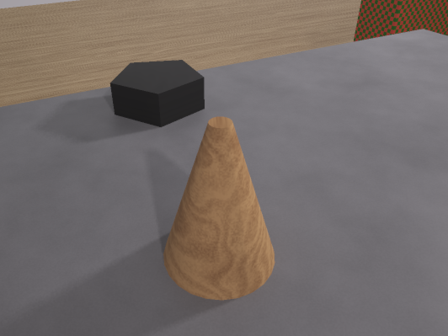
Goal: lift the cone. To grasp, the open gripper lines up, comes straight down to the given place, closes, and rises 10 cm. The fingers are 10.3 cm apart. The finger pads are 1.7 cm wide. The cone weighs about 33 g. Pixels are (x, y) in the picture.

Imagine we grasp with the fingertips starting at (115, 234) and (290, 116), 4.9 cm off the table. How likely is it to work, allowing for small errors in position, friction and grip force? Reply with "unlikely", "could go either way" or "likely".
likely
